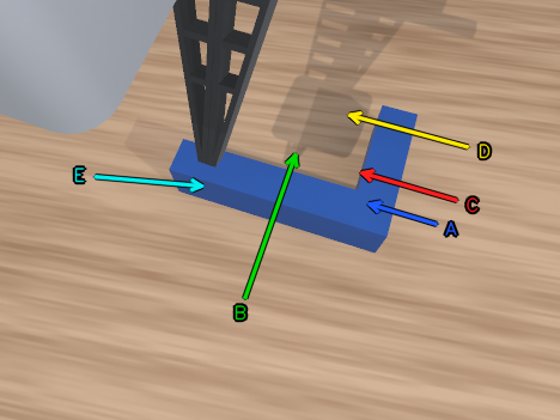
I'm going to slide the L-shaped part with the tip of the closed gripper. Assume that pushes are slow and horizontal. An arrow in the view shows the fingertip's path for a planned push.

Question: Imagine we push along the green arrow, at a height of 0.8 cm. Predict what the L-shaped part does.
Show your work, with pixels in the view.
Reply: The push goes from (245, 297) to (295, 155).
In the view, it goes mostly up.
The center of mass is at (312, 185). Projected to the push's height, it's at (311, 190).
The push's line passes left of the center of mass.
Pushing up, left of the center of mass, turns it clockwise.
Answer: It slides, and turns clockwise by about 35° (seen from above).
